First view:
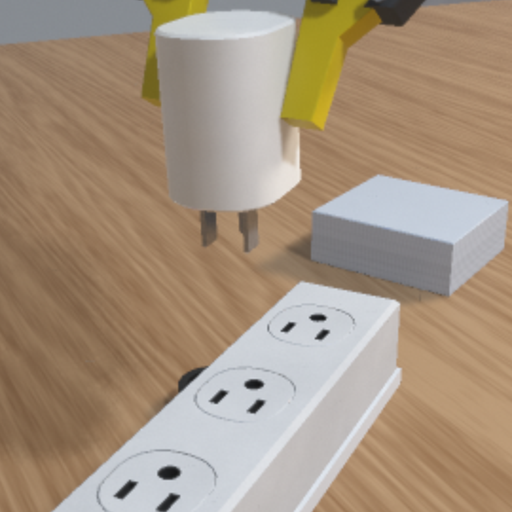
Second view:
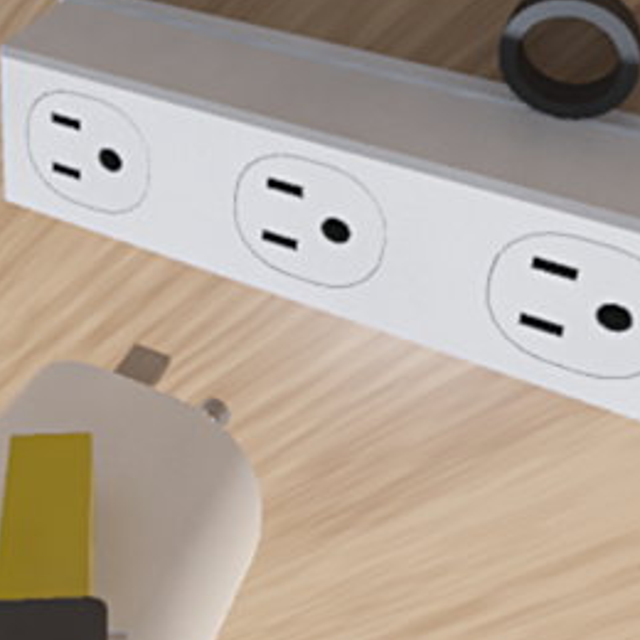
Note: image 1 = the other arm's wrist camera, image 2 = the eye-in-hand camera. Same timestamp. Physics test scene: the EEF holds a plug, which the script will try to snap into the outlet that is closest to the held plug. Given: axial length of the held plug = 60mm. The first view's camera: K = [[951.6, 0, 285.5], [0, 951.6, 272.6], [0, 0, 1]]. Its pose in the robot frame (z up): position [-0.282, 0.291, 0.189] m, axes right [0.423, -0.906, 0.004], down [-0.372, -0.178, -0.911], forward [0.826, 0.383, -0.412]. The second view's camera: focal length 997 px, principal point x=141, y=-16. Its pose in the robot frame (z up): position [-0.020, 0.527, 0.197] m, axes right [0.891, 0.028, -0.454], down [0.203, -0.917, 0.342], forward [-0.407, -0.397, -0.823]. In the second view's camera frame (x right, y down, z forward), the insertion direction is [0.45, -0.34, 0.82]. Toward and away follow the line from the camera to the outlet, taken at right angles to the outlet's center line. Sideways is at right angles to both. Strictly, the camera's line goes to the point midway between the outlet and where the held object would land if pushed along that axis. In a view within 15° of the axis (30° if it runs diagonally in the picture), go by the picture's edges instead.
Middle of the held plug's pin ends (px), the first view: x=238, y=239
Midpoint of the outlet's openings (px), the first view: x=245, y=393
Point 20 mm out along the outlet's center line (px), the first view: x=244, y=335
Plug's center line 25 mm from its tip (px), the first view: x=233, y=153
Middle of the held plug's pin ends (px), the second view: x=182, y=395
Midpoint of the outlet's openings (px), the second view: x=306, y=221
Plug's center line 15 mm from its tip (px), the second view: x=138, y=463
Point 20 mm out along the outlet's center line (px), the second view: x=271, y=281
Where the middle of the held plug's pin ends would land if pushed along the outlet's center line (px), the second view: x=291, y=218
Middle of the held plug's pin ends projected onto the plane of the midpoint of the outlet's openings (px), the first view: x=241, y=398
